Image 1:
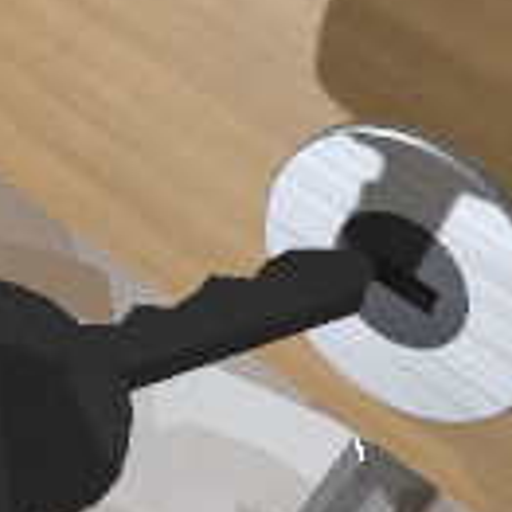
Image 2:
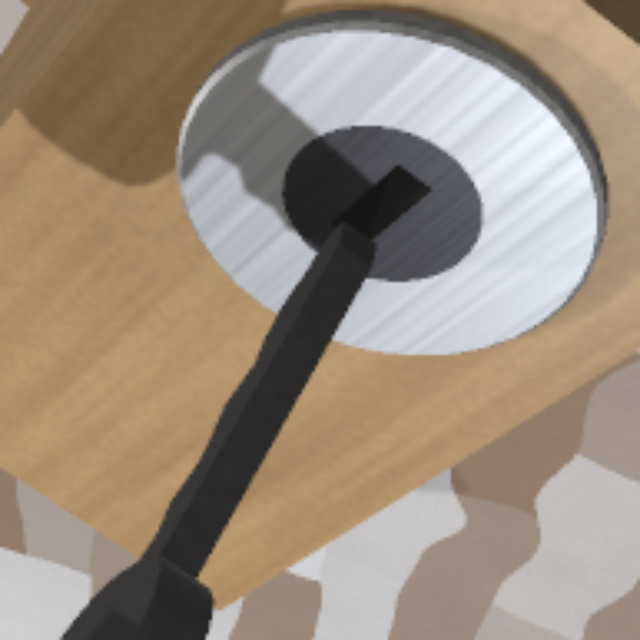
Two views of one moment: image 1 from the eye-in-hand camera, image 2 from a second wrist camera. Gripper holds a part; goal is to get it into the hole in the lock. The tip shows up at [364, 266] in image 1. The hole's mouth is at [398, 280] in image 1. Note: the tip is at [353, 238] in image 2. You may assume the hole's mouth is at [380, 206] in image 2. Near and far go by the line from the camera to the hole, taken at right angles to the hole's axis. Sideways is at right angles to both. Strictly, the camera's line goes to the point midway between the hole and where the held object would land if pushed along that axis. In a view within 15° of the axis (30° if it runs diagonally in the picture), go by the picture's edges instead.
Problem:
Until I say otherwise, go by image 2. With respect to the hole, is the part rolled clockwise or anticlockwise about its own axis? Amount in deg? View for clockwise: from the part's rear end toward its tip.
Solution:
6° anticlockwise
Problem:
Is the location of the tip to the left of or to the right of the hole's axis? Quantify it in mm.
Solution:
0.9 mm left
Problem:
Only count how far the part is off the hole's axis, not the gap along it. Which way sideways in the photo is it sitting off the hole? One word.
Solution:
left
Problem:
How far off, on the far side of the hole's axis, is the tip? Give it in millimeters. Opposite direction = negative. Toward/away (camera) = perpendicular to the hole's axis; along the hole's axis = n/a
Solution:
2.9
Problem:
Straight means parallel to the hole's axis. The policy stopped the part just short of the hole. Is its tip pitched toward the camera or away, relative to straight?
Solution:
Its tip is pitched toward the camera.
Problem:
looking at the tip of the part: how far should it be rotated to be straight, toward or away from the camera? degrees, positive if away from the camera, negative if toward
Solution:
+15°
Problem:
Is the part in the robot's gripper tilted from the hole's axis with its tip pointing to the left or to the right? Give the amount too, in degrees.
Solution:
9° right
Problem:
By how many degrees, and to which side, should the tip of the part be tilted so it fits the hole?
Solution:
9° to the left
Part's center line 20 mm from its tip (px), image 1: [167, 331]
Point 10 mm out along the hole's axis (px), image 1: [328, 339]
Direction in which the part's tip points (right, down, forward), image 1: [0.87, -0.24, 0.44]
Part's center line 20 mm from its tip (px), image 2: [212, 485]
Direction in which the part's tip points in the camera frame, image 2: [0.49, -0.80, 0.34]
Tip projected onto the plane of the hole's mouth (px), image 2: [355, 232]
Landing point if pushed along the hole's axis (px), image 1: [367, 263]
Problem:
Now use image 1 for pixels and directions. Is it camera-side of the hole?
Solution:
No.
